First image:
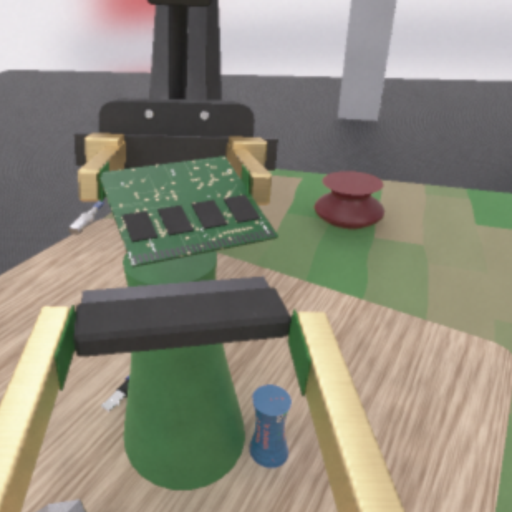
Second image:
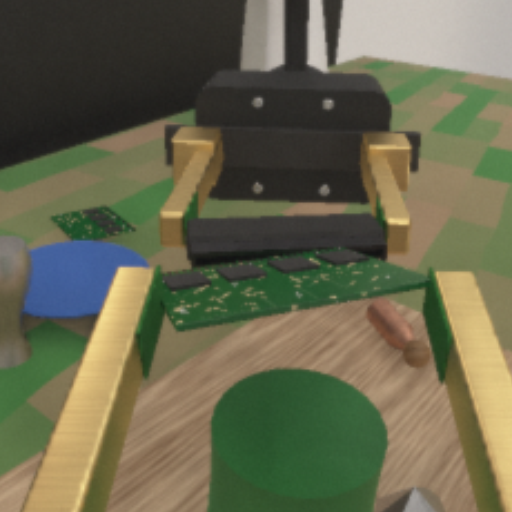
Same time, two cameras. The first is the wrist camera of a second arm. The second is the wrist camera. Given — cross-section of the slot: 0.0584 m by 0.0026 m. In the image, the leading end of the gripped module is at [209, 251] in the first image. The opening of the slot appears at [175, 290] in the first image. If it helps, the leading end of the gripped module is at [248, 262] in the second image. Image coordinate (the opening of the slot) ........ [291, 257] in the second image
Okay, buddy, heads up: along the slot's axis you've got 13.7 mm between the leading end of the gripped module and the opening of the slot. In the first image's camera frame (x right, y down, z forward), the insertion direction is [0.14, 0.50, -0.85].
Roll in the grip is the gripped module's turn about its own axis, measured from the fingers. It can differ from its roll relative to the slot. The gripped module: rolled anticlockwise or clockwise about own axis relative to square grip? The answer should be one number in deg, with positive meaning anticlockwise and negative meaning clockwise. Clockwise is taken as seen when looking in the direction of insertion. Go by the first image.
5
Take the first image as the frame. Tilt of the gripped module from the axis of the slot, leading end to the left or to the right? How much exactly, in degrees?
Right, 7°
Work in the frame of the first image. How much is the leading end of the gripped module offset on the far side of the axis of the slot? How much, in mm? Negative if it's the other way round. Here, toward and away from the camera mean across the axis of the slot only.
-1.8
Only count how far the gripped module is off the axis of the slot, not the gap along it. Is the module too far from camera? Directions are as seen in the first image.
No
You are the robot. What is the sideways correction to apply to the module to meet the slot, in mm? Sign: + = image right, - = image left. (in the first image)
-15.2 mm
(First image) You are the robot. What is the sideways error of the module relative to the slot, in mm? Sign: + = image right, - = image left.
+15.2 mm
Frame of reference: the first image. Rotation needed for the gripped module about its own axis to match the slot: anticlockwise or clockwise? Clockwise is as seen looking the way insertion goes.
Clockwise
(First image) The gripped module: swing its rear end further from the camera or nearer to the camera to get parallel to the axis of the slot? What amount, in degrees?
Further, 20°
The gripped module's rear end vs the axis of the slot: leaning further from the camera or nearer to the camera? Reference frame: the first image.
Nearer
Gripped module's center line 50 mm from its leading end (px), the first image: [165, 166]
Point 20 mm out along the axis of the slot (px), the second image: [301, 289]
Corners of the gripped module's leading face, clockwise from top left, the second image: [148, 274], [338, 247], [338, 252], [149, 280]
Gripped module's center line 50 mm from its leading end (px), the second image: [315, 302]
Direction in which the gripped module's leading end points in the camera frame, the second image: [-0.34, -0.03, 0.94]
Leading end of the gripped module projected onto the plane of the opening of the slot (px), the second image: [245, 242]
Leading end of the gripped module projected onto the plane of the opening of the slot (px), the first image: [217, 272]
